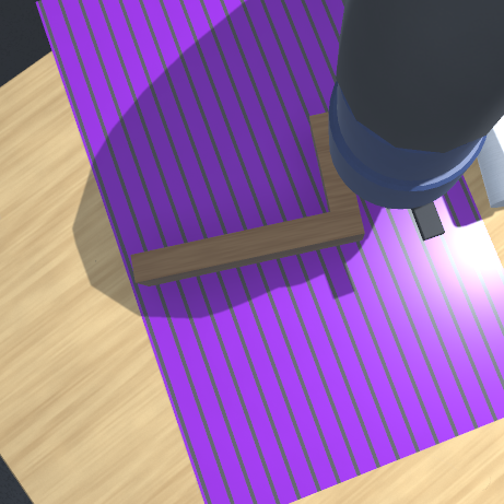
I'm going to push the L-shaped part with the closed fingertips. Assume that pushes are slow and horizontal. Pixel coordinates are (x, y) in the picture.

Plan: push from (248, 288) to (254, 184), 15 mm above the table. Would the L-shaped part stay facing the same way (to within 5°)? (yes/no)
no
